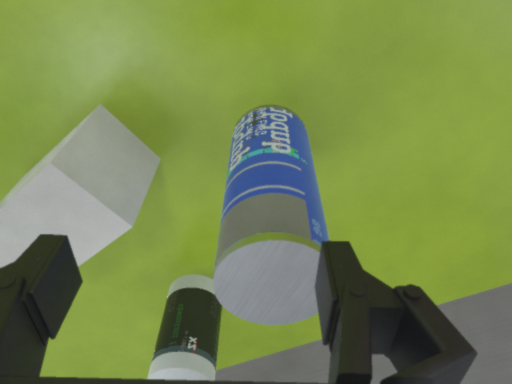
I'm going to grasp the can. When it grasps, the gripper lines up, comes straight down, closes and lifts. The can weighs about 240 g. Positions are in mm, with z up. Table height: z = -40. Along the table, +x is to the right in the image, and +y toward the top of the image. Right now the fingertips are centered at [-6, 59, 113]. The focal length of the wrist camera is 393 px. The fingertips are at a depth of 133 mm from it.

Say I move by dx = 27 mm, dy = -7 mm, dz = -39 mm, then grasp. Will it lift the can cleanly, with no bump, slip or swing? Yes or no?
No
